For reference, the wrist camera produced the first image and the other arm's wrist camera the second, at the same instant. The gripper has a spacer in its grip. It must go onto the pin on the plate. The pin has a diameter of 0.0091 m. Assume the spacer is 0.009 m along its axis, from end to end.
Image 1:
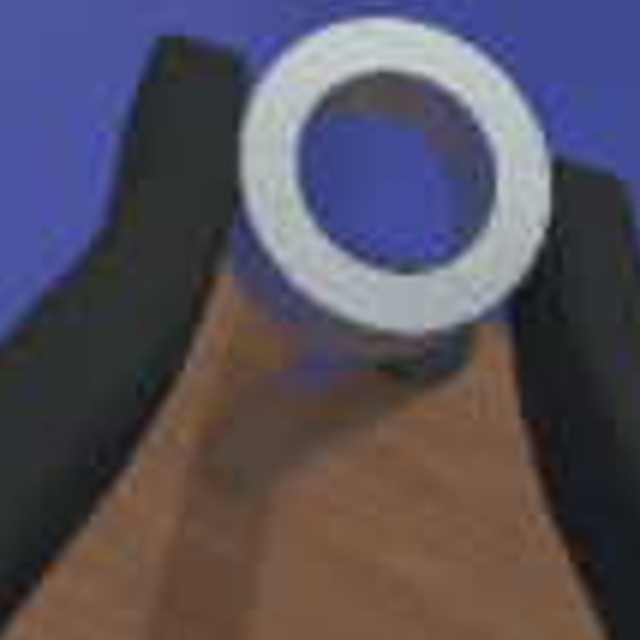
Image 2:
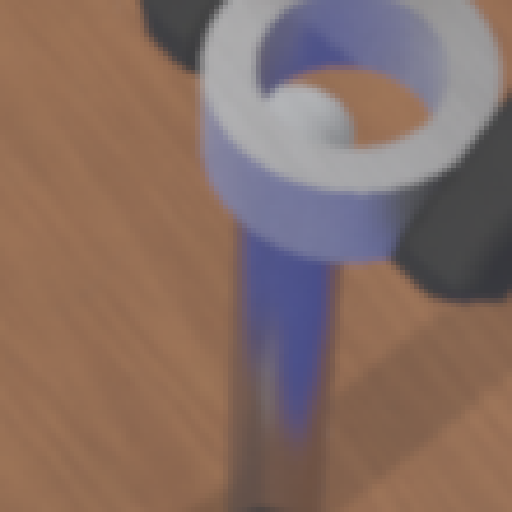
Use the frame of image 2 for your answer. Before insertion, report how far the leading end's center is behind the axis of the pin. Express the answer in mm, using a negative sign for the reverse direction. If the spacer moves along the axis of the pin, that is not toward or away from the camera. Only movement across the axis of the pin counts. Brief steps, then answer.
Image 2: leading end at (346, 143), pin at (294, 134)
Image 1: leading end at (358, 207), pin at (417, 325)
Let g be the gap along the axis, d the offset away from image 2's camera, and s the offset to the right in image 2
s ≈ 3.9 mm
In image 2 it looks -0.5 mm out along the axis: 0.58 g + 0.82 d - 0.01 s = -0.5
In image 1 it looks -8.7 mm across the axis (down is positive): 0.99 d - 0.1 s = -8.7
Solving: g = 11.1 mm, d = -8.4 mm
So: -8.4
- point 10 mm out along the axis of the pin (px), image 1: (461, 294)
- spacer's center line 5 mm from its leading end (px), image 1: (379, 187)
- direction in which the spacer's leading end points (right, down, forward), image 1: [-0.22, 0.41, 0.89]
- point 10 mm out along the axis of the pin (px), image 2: (298, 56)
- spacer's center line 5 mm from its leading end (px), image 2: (349, 103)
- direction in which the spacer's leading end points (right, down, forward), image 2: [-0.08, 0.52, 0.85]
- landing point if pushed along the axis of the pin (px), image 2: (339, 228)
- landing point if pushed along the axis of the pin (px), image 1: (317, 248)

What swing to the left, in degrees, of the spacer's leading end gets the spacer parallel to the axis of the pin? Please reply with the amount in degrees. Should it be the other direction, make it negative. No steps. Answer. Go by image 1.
0
